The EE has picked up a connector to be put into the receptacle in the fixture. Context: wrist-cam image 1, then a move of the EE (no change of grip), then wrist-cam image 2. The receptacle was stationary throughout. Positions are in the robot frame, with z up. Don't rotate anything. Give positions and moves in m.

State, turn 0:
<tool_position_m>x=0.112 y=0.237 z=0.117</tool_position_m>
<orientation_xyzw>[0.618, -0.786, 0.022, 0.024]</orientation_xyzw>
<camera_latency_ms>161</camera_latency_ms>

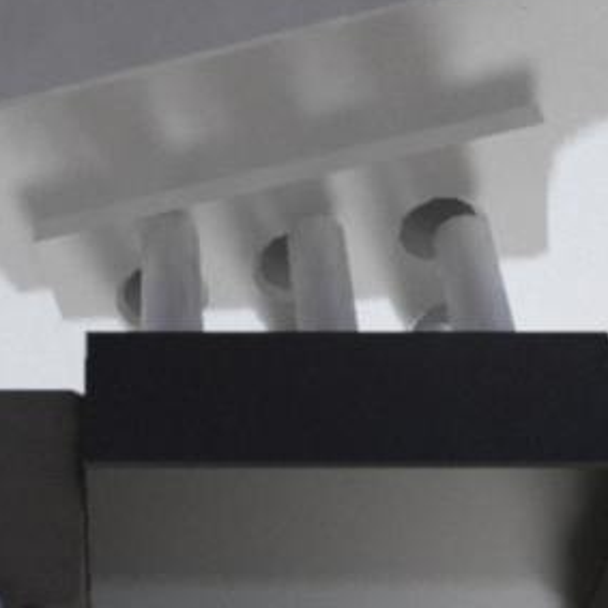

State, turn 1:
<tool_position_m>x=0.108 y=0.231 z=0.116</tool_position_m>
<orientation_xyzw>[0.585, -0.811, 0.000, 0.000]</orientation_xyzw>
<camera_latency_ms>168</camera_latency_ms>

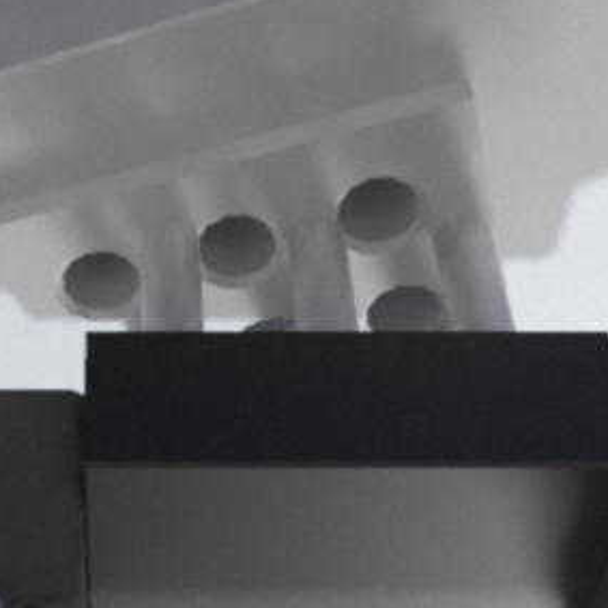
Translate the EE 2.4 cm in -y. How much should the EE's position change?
x=0.000 y=-0.024 z=0.000
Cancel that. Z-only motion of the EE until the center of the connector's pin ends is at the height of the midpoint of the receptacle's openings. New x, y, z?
x=0.108 y=0.231 z=0.116
